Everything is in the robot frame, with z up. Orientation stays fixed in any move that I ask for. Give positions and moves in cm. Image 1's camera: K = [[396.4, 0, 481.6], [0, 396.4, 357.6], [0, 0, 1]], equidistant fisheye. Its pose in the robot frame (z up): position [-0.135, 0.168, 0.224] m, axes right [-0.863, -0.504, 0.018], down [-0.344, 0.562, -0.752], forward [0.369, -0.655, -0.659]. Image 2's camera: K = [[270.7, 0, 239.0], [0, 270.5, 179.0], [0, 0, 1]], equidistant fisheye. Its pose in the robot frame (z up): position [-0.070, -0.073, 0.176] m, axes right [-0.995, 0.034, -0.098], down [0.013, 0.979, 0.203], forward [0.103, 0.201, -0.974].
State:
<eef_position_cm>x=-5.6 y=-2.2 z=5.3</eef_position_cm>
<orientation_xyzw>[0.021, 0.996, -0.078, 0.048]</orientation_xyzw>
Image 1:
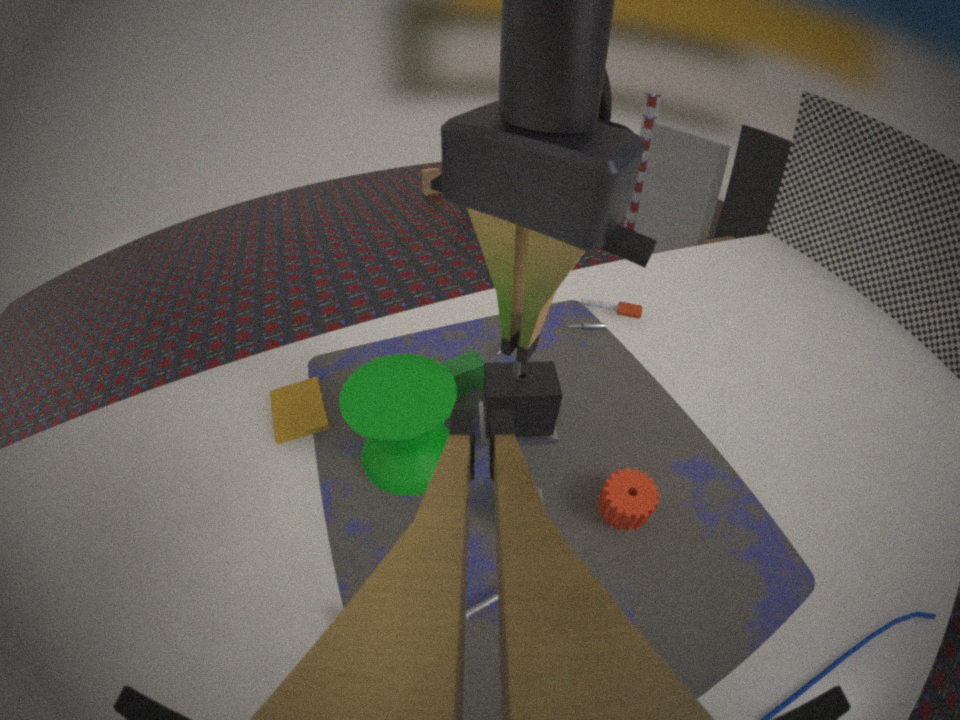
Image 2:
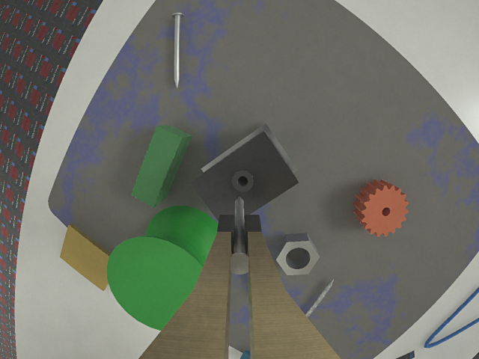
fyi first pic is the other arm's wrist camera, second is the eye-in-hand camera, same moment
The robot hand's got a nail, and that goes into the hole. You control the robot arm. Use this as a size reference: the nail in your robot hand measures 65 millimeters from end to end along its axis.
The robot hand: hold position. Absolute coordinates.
x=-5.6 y=-2.2 z=5.3
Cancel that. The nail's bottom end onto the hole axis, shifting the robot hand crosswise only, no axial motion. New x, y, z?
x=-5.8 y=-3.1 z=5.3
